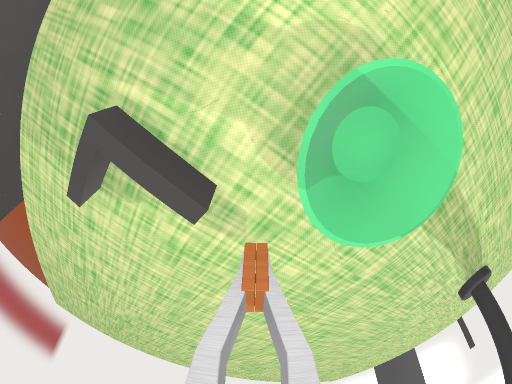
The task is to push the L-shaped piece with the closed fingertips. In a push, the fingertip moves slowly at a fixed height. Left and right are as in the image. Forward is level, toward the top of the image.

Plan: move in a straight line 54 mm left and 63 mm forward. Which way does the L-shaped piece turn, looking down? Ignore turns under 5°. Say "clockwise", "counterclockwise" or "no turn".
counterclockwise

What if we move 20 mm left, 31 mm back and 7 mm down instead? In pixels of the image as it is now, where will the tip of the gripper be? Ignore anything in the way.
(231, 273)

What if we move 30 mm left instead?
(213, 254)

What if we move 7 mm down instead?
(256, 248)
